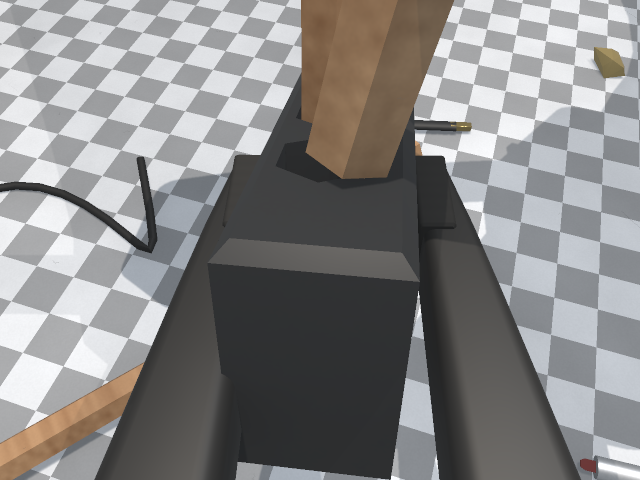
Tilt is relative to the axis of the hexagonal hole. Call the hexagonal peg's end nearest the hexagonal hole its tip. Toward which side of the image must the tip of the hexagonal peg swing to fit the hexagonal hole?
Right
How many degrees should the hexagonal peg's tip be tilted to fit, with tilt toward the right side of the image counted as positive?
12°
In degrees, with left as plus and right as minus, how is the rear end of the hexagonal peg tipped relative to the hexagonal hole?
-12°
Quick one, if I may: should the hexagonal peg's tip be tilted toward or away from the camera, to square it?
Toward
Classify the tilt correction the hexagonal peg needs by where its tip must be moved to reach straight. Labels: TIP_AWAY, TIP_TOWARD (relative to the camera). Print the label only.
TIP_TOWARD
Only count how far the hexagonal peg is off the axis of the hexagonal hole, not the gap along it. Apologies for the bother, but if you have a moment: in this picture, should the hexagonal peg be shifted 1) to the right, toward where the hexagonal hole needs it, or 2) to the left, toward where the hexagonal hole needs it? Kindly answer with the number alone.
2
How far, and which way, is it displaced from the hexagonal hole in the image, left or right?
3.8 mm right
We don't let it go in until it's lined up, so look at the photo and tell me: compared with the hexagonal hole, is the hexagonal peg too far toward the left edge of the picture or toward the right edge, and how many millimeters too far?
Toward the right edge, 3.8 mm
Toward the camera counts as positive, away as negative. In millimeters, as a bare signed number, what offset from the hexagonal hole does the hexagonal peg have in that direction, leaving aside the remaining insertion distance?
3.7
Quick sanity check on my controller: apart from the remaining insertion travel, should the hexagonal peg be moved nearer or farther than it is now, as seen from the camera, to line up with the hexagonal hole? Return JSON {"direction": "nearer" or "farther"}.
{"direction": "farther"}
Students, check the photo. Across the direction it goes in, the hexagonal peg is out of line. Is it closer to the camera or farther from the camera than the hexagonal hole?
Closer
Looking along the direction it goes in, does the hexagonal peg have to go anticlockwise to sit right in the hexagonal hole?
Yes
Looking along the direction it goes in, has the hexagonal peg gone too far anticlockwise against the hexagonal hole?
No
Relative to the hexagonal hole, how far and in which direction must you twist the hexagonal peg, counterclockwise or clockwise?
Twist it 3° counterclockwise.
